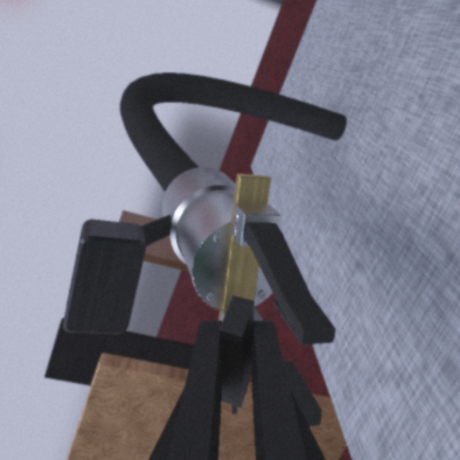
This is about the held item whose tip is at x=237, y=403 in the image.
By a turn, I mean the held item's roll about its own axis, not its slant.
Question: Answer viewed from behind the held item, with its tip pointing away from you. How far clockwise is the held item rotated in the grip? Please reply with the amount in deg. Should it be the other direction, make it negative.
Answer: 18
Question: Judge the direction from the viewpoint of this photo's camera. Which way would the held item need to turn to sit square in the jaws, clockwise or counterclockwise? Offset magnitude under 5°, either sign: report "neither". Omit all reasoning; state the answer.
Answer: Counterclockwise
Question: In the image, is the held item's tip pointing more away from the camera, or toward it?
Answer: Away
